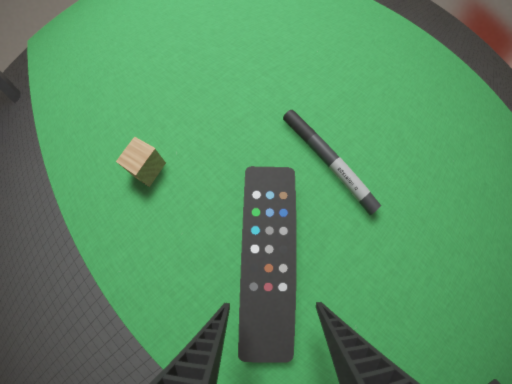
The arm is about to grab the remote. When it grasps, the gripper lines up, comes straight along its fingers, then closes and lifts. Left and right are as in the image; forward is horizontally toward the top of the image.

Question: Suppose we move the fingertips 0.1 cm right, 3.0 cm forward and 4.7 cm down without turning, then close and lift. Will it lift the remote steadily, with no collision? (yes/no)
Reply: yes
